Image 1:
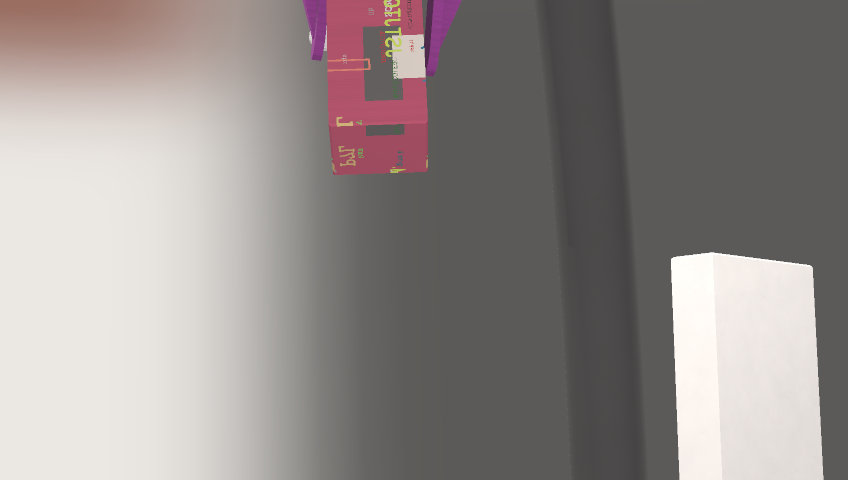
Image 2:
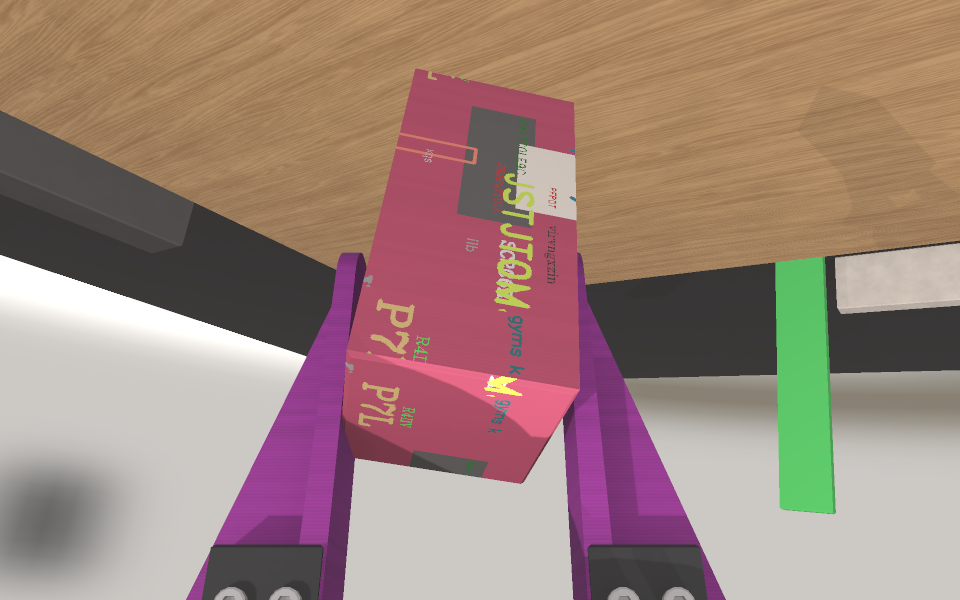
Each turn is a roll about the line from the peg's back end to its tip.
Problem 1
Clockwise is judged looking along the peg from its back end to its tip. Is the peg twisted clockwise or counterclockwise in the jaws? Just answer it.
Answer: Clockwise

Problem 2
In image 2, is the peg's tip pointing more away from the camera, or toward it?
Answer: Away

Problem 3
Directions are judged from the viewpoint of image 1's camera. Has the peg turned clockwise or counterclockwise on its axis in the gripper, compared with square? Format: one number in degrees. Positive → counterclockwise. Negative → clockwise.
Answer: 11

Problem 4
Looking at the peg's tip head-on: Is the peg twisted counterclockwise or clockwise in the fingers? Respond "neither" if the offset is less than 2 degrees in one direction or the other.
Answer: Counterclockwise
